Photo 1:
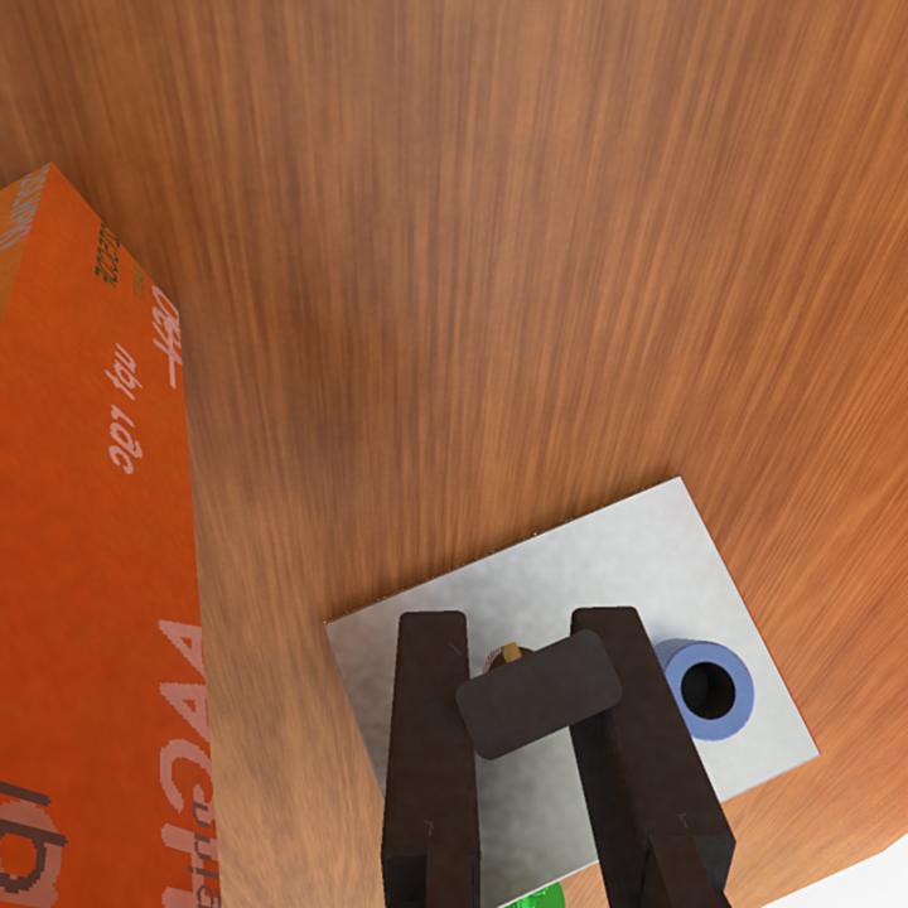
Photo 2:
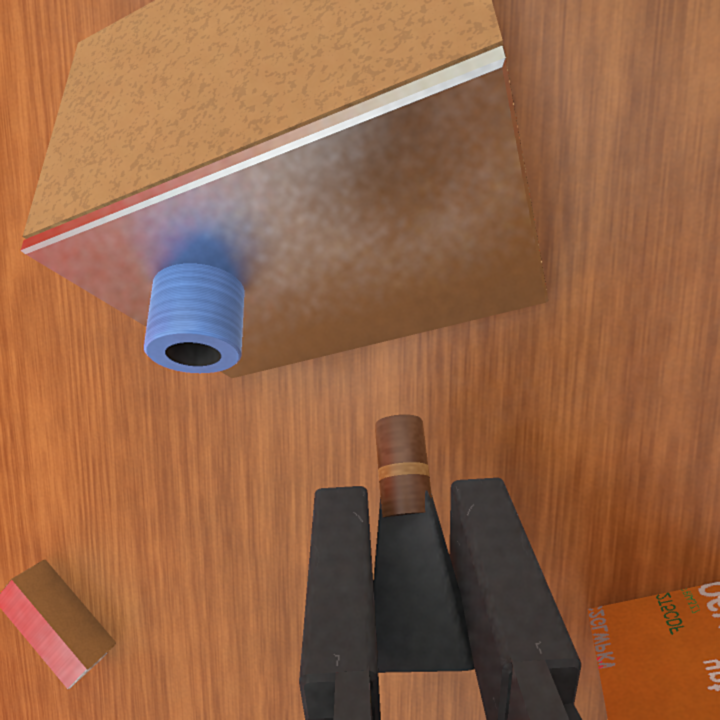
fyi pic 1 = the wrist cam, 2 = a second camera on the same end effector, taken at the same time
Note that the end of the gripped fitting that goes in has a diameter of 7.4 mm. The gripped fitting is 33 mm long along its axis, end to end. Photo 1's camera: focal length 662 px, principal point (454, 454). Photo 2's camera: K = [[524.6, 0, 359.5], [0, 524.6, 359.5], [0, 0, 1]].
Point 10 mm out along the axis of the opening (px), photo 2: (187, 415)

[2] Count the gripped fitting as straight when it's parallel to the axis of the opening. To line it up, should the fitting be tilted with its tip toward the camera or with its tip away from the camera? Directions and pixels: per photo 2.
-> Tilt it 2° with its tip away from the camera.

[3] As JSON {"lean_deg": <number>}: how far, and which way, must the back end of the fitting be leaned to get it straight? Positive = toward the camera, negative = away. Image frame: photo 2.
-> {"lean_deg": 2}
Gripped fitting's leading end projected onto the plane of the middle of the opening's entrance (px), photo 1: (502, 667)
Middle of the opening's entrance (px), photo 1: (708, 690)

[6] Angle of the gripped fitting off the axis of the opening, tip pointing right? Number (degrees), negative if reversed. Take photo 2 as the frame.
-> -1

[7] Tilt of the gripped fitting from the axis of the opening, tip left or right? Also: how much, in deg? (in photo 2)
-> 1° left
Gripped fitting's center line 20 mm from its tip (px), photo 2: (412, 562)
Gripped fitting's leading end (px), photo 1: (509, 673)
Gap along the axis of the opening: 11.5 mm
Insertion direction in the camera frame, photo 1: [-0.01, 0.24, 0.97]

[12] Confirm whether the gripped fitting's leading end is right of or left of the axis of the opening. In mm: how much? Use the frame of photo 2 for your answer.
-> 31.2 mm right
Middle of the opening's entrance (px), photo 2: (193, 354)
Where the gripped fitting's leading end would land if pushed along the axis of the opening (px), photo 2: (392, 354)
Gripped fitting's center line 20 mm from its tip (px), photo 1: (524, 683)
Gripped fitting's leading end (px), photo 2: (398, 421)
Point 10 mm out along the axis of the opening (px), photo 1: (736, 698)

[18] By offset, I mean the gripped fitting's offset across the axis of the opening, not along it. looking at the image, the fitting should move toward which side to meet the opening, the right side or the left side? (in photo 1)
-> the right side

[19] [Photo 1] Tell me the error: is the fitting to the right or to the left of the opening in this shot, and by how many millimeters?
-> To the left, 31.1 millimeters
